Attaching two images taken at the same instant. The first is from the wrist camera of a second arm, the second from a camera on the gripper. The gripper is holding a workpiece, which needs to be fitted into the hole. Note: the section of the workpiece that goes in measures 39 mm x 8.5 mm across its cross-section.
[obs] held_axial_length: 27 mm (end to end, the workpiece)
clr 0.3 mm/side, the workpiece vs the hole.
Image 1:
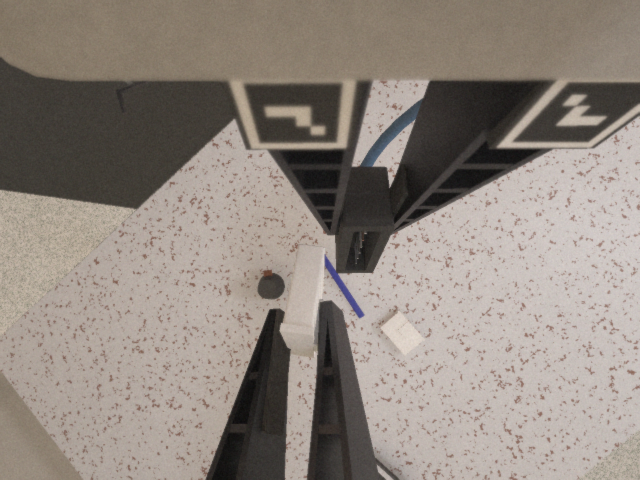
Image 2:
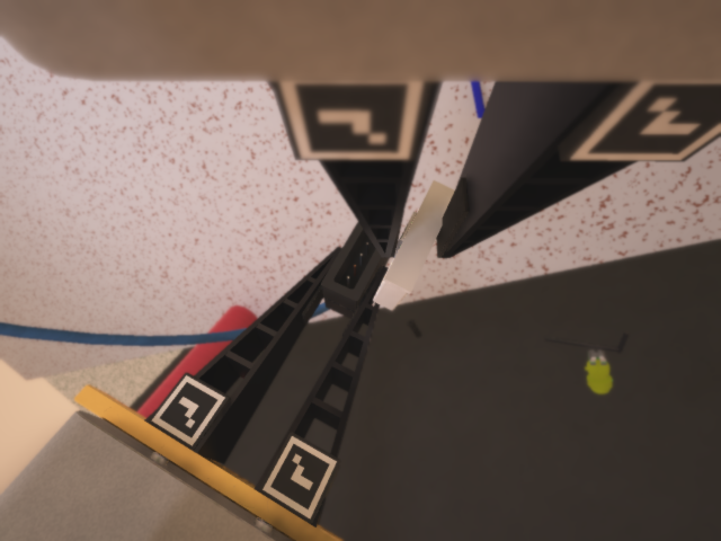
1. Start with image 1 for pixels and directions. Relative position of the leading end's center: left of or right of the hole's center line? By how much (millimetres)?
18.1 mm left
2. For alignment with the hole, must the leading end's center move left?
no
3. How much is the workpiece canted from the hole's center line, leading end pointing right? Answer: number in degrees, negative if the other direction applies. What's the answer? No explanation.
8
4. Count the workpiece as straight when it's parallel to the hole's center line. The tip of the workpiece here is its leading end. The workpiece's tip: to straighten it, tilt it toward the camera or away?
Toward, by 4°.
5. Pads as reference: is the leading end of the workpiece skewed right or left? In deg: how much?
8° right
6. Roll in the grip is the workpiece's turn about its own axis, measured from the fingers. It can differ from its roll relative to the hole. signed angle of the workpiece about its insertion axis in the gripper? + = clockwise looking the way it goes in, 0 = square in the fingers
+25°
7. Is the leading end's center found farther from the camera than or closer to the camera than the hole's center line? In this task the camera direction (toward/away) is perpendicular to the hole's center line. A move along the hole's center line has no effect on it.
closer
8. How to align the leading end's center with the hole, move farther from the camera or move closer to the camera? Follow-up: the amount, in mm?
5.0 mm farther
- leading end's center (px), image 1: [312, 269]
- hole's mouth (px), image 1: [360, 253]
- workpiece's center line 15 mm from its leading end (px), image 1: [305, 309]
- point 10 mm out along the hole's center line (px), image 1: [362, 278]
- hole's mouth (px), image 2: [364, 247]
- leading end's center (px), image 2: [403, 263]
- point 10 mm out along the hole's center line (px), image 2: [365, 234]
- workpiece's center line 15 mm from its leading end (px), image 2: [413, 247]
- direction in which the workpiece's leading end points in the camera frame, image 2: [-0.12, 0.37, 0.92]
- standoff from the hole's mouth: 7.5 mm
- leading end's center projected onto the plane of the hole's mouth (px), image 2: [401, 271]
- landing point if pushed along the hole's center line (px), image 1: [312, 250]
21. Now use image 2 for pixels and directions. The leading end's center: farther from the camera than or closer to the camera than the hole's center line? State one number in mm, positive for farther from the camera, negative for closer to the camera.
-9.0
